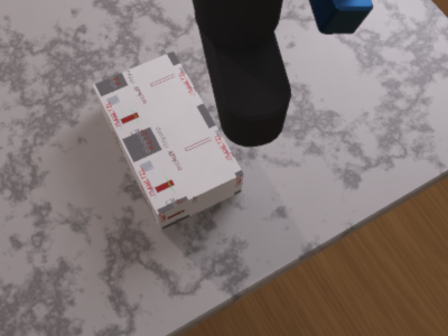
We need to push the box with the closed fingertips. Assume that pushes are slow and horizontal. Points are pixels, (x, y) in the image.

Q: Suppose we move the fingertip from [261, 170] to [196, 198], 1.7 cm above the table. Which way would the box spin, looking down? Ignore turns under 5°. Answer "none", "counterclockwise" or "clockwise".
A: clockwise
